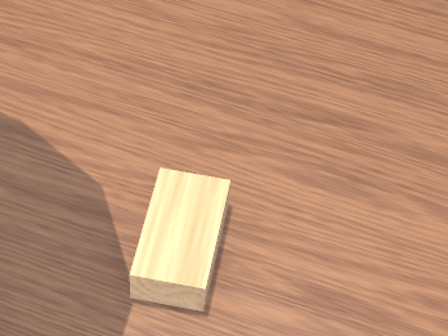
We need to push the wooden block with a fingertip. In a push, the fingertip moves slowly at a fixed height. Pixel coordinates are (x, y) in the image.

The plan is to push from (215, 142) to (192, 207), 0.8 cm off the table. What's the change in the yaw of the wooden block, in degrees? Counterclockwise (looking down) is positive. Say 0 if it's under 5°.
0
